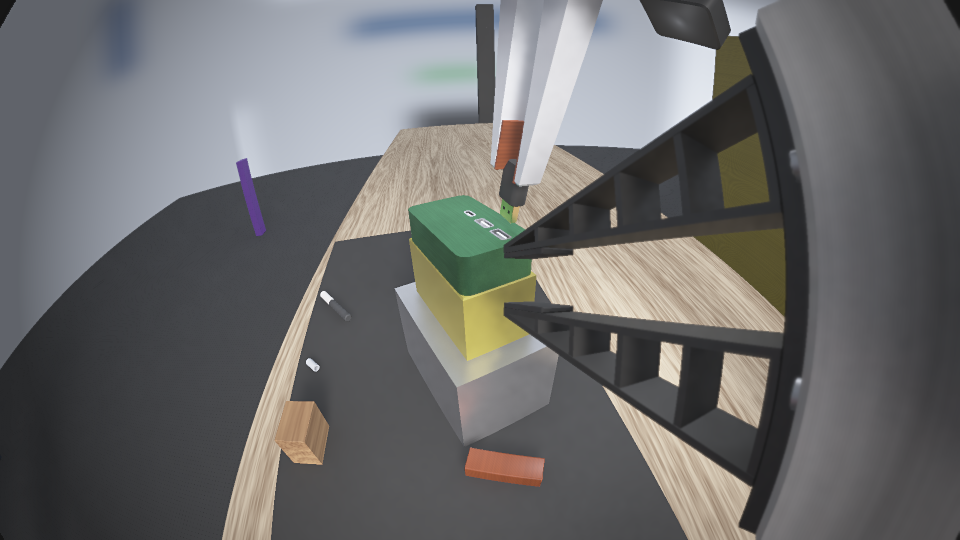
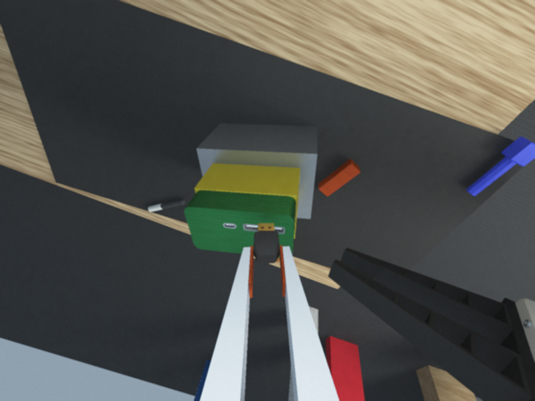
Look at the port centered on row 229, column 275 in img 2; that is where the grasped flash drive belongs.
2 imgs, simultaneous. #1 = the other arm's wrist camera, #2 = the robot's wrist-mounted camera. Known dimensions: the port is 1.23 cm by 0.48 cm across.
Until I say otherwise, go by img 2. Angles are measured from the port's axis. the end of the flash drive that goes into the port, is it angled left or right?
left
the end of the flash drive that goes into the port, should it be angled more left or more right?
right
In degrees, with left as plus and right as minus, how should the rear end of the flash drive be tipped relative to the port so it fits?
+9°
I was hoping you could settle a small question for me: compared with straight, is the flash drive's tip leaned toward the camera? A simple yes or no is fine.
No
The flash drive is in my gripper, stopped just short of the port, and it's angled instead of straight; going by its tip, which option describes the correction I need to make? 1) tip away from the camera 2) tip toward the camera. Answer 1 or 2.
2
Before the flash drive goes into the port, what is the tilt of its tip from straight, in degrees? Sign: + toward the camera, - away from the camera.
-6°
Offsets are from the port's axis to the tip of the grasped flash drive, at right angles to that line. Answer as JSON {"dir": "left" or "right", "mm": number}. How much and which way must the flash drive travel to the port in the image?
{"dir": "right", "mm": 7.7}
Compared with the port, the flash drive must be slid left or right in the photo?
Right
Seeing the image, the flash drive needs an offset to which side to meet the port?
The right
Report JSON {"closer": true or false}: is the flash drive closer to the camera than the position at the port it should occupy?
{"closer": true}
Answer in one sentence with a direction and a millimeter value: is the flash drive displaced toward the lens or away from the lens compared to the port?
It is displaced 7.8 mm toward the lens.
